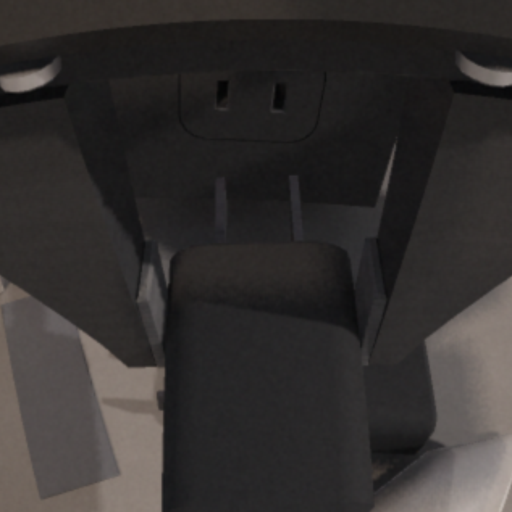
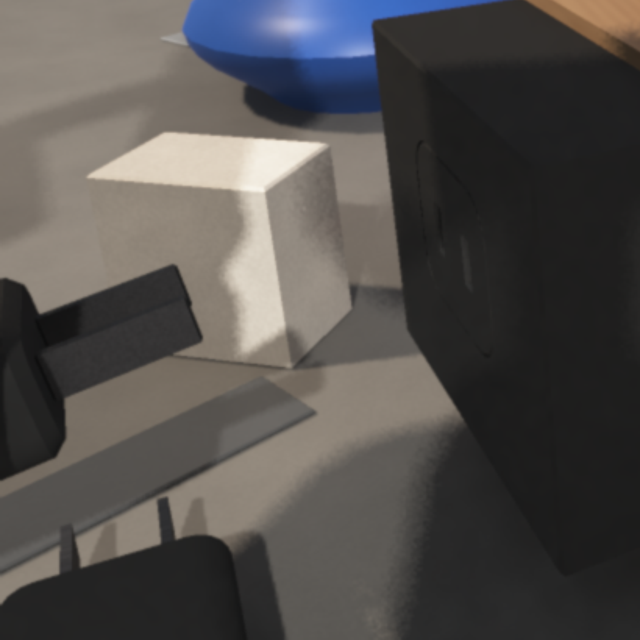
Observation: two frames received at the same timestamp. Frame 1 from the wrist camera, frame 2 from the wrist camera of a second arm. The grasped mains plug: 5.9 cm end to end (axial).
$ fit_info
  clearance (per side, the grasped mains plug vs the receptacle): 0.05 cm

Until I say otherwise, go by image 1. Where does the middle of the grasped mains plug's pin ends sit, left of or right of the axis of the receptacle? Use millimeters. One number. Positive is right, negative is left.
0.3
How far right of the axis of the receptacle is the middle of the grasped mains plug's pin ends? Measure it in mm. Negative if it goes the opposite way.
0.3
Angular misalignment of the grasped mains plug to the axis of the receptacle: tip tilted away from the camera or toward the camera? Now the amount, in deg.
9.6° toward
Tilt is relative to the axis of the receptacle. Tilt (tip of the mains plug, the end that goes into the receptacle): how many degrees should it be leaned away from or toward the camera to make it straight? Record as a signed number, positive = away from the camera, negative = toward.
9.6°
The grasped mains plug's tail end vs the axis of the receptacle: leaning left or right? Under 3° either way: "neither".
neither
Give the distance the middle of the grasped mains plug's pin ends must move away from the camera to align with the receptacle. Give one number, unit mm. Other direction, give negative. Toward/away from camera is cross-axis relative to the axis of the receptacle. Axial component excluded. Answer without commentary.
1.3
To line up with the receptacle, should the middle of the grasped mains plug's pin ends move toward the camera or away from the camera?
away
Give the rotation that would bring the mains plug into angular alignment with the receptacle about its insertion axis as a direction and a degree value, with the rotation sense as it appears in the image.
clockwise 5.7 deg
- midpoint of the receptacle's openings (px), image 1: (251, 96)
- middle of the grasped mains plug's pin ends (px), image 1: (257, 186)
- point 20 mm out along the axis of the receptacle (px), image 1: (253, 145)
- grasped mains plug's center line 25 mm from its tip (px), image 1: (261, 306)
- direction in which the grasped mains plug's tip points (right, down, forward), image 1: [-0.03, -0.94, 0.33]
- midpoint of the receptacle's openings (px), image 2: (452, 245)
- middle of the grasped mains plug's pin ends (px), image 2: (189, 300)
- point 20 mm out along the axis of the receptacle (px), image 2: (308, 280)
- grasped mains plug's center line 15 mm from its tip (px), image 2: (65, 349)
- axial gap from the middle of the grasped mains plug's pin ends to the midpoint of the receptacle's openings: 34.8 mm
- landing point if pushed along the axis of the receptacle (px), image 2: (451, 237)
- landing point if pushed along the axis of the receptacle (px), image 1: (252, 91)
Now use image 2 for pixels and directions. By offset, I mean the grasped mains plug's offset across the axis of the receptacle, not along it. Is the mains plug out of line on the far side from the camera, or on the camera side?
On the camera side, 0.7 mm.
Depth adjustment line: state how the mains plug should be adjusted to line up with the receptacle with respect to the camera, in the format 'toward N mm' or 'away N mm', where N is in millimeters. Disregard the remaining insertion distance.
away 0.7 mm
